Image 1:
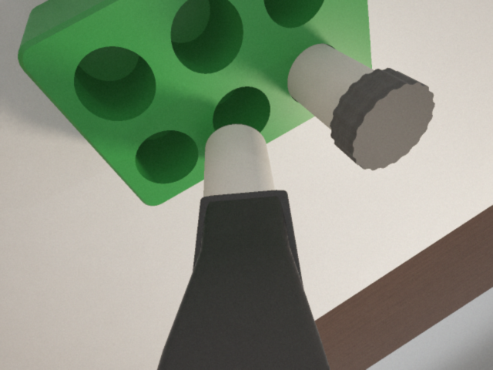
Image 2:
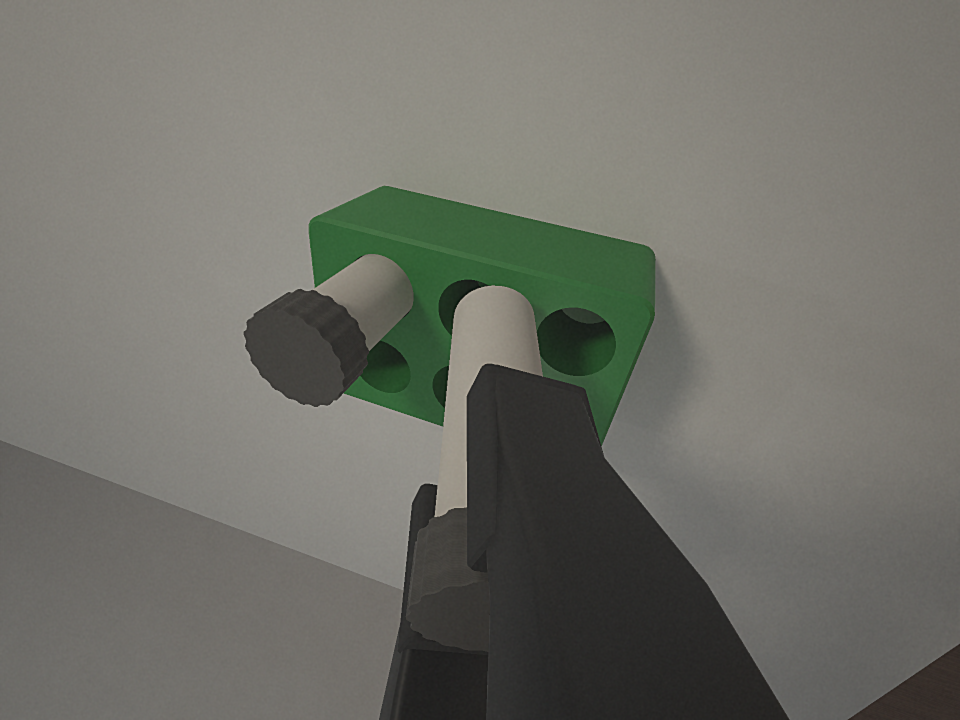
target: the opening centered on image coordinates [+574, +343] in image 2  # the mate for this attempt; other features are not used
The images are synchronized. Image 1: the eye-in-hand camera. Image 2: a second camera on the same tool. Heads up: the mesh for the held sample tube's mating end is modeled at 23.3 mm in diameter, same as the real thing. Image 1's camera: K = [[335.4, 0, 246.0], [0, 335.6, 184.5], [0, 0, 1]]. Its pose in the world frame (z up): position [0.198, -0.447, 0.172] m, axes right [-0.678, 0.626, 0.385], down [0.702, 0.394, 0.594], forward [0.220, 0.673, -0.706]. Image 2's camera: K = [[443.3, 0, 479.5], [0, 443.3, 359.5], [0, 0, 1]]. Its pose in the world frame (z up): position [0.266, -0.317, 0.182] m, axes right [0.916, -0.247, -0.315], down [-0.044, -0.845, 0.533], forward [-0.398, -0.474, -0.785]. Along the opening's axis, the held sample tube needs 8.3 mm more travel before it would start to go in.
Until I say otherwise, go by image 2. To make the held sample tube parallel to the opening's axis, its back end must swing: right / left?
left
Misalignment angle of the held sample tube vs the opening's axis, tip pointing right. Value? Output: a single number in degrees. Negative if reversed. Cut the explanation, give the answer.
-18.9
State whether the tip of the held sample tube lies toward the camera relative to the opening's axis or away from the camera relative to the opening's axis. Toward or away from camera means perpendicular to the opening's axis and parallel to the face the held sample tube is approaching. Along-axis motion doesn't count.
toward
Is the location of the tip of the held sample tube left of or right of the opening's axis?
left
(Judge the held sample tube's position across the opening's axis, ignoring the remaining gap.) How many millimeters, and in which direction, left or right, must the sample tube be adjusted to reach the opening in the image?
24.8 mm, right
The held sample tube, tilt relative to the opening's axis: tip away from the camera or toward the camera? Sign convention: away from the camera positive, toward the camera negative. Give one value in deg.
-1.4
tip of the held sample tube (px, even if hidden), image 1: (236, 149)
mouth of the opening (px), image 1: (167, 158)
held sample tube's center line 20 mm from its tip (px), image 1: (238, 184)
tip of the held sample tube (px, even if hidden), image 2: (494, 318)
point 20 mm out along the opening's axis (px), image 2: (563, 380)
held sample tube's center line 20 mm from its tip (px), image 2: (494, 363)
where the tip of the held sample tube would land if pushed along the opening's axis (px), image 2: (501, 305)
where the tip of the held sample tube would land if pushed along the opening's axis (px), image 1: (228, 138)
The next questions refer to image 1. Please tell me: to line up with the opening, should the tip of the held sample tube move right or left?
left
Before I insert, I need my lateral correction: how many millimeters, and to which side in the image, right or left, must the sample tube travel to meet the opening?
24.3 mm, left
